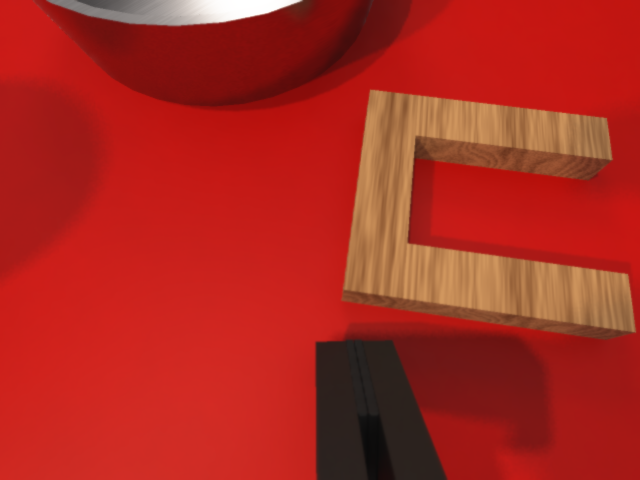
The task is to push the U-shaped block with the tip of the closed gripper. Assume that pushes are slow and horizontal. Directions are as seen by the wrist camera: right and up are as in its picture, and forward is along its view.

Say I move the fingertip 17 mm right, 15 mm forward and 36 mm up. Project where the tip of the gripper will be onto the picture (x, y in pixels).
[402, 239]

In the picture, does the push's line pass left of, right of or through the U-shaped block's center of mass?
Left of it

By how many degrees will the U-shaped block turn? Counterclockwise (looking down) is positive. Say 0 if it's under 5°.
-6
